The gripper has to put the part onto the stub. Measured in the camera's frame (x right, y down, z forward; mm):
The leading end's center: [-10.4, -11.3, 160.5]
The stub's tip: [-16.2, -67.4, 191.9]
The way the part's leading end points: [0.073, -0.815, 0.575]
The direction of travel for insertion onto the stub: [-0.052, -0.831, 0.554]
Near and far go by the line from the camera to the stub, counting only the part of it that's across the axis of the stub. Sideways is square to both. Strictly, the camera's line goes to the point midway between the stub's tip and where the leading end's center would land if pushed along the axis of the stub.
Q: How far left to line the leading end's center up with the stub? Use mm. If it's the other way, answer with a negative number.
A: +2.8
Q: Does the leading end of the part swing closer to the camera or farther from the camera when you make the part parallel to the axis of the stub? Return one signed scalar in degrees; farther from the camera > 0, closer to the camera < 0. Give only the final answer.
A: -1
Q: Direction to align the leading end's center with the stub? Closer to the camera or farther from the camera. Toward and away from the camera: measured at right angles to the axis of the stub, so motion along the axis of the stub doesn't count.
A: Closer
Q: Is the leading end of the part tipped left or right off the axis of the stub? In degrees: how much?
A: 7° right
